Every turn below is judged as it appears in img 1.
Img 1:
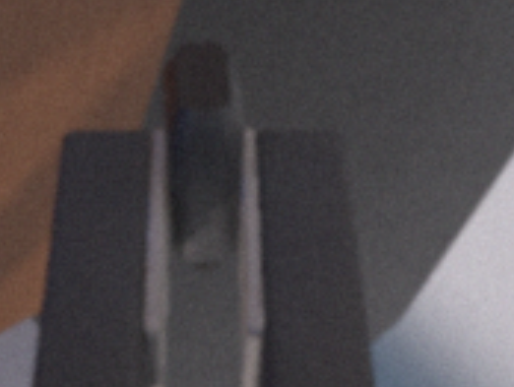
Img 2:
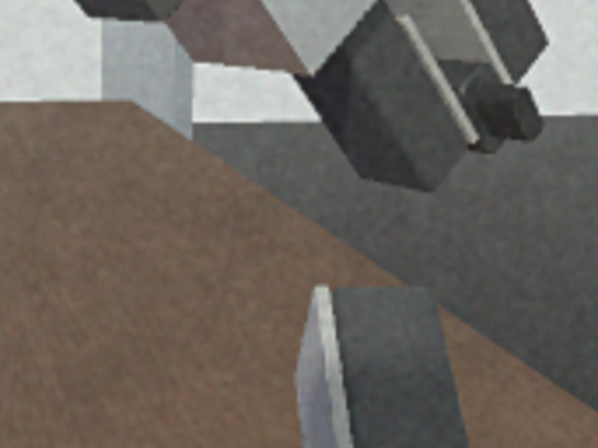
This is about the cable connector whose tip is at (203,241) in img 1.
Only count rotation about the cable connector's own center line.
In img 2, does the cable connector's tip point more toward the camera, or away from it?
Toward
